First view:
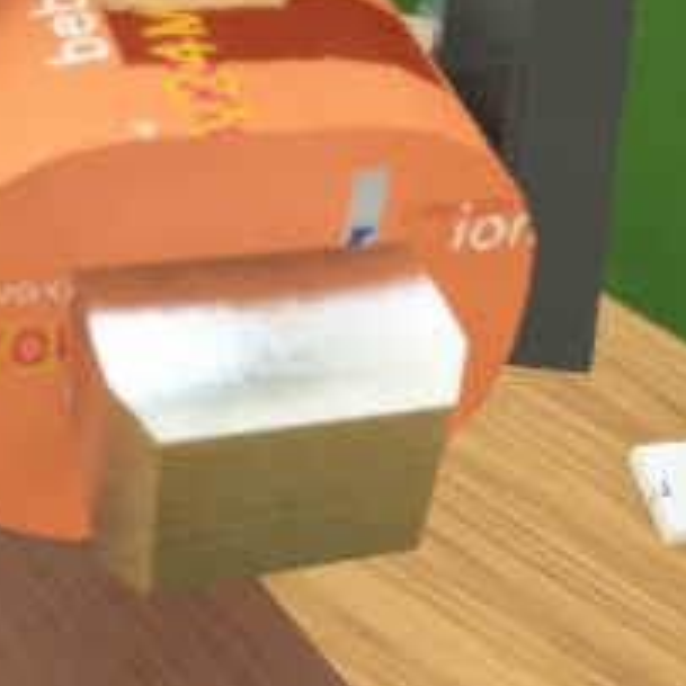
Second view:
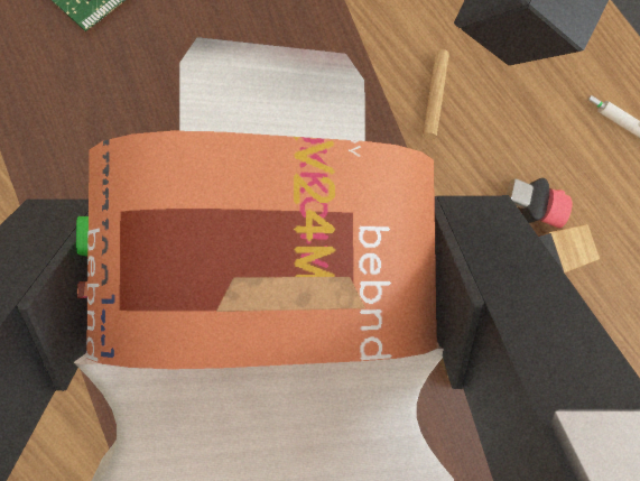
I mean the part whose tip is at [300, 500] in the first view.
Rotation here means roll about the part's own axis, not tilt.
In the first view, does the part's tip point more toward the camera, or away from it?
toward

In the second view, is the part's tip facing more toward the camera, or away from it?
away

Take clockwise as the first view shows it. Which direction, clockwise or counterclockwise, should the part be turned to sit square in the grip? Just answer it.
clockwise
